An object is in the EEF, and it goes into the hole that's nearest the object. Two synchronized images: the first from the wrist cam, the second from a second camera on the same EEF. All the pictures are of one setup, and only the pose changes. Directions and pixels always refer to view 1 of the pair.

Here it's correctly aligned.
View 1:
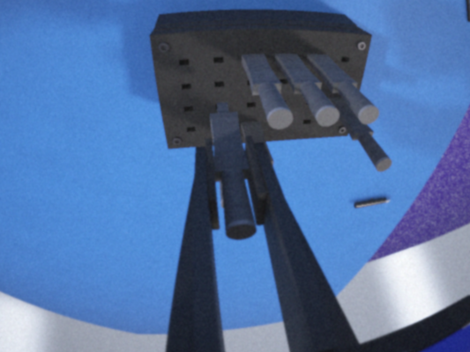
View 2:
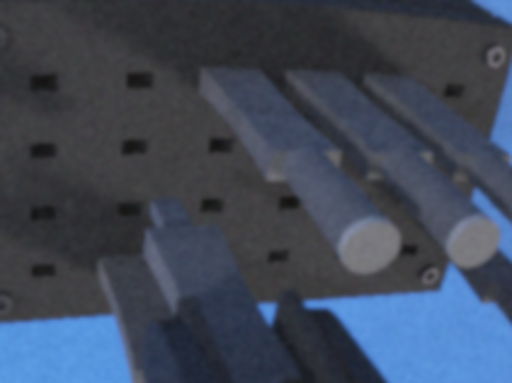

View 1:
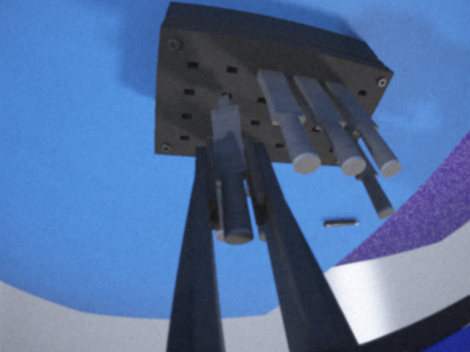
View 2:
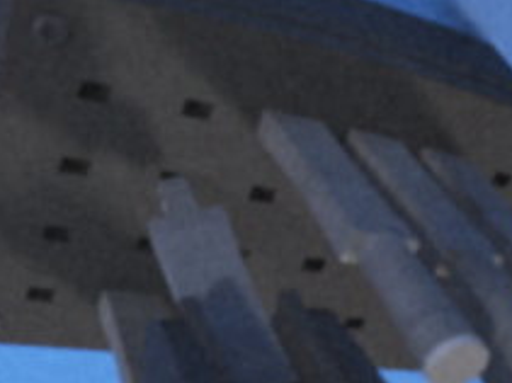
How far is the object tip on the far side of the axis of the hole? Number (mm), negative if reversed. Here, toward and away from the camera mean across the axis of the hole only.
-1.7
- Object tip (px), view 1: (223, 97)
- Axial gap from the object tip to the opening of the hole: 3.6 mm

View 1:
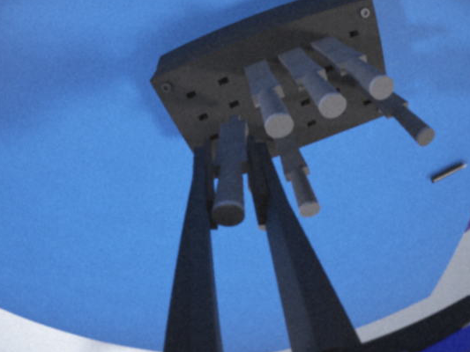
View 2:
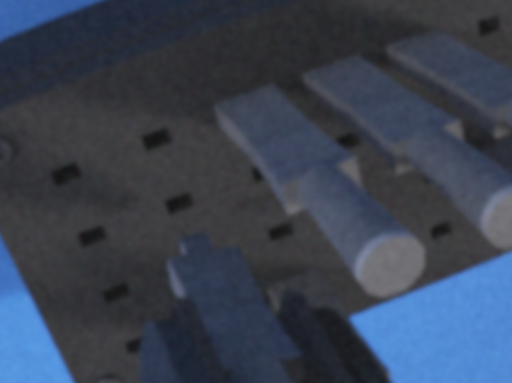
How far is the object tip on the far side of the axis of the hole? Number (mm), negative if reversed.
1.0
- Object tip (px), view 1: (234, 118)
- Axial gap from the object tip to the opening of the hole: 10.4 mm
